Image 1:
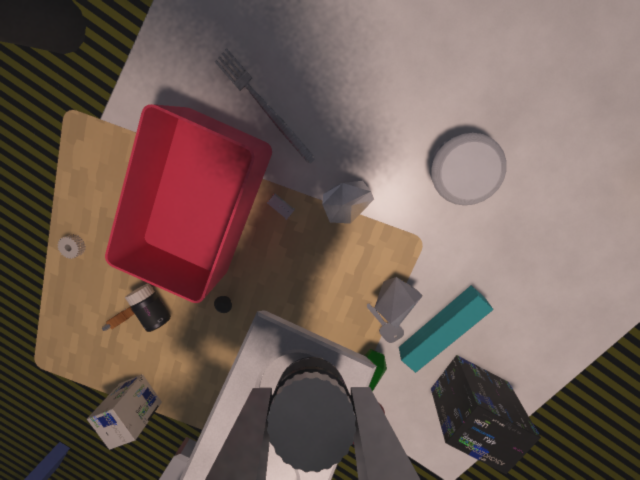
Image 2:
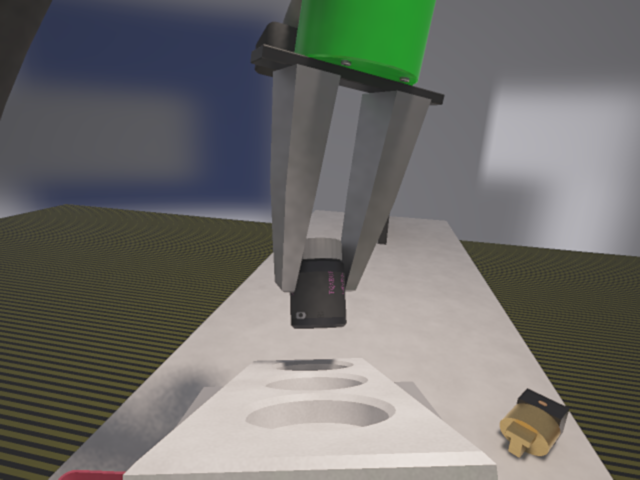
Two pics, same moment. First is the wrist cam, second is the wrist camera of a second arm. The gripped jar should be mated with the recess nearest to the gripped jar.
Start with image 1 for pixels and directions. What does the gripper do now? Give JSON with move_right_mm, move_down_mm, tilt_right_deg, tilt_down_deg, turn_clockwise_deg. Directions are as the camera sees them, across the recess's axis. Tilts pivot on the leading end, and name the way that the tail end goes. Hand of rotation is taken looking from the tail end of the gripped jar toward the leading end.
{"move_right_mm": -7.4, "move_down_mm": 5.4, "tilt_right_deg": 0, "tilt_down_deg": 0, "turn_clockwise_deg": 0}
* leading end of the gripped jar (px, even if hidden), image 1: (311, 391)
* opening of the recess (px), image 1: (297, 393)
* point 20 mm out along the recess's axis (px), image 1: (296, 403)
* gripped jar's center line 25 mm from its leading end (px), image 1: (311, 405)
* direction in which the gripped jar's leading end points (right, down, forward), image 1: [0.00, 0.17, 0.99]
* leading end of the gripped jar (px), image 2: (318, 327)
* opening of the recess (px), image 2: (312, 365)
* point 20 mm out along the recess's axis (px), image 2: (311, 328)
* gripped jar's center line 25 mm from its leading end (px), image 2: (317, 285)
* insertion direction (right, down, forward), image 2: [0.02, 0.98, -0.19]
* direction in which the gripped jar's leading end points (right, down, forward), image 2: [0.04, 0.98, -0.19]
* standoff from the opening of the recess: 20.2 mm
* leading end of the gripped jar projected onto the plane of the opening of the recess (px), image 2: (319, 363)
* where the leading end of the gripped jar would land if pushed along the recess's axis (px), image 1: (310, 383)
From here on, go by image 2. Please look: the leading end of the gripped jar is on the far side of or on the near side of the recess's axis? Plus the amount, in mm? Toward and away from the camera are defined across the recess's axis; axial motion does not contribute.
8.0 mm to the far side
